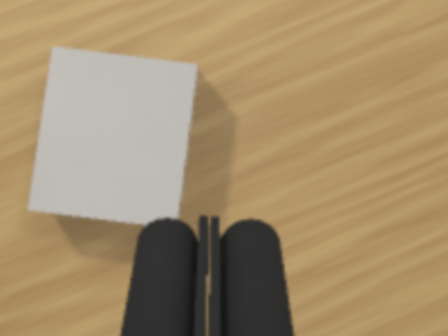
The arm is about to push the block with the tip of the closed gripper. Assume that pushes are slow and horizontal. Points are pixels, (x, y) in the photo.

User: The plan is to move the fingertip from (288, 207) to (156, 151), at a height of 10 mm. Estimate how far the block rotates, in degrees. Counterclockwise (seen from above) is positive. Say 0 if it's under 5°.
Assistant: 0
